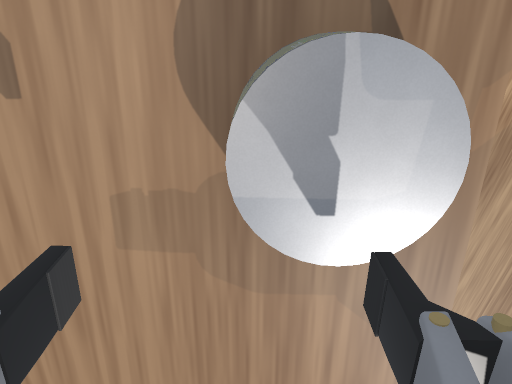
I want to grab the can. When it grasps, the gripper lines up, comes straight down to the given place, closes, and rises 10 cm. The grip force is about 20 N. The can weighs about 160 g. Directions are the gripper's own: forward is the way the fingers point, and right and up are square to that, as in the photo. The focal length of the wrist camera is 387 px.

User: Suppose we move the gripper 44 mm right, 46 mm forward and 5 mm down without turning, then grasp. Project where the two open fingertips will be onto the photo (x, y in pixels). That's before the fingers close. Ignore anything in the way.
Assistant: [222, 225] and [437, 229]

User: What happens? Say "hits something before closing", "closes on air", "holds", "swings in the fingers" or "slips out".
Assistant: slips out
